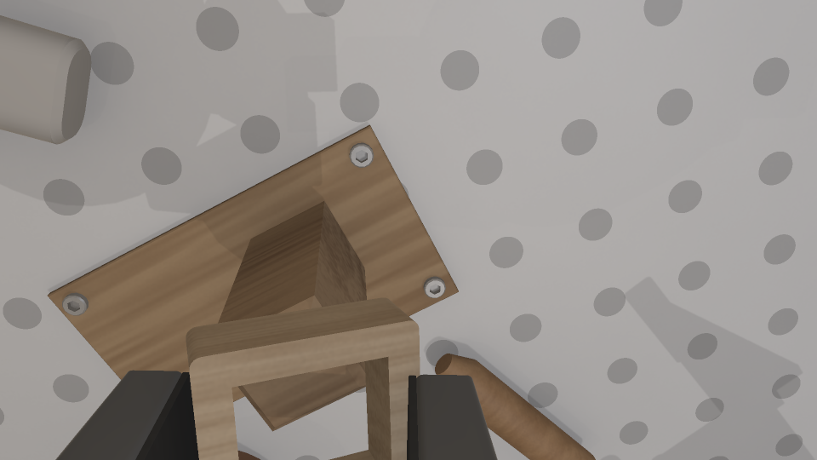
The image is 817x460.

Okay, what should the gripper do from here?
Tilt the gripped collar's back end 15° left and 12° farther from the camera, pivoting on its leading end. Turn it 28° counterclockwise, as seen from its back end. Move the gripped collar 0.2 cm left and 0.2 cm farther from the camera. Then push it straight on.

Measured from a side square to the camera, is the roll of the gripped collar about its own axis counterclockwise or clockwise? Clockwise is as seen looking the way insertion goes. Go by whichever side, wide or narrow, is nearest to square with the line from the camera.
clockwise

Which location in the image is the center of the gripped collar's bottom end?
[300, 404]

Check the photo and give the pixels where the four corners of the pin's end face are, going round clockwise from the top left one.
[220, 357], [309, 313], [359, 386], [274, 427]

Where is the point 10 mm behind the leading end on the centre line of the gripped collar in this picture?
[315, 435]

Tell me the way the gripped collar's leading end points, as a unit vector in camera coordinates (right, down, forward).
[-0.38, -0.19, 0.91]

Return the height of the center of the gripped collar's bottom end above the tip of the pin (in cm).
1.1 cm

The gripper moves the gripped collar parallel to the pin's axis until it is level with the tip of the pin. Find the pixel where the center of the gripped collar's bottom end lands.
[305, 365]

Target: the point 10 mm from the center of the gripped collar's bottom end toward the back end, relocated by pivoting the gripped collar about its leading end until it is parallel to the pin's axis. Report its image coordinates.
[296, 447]
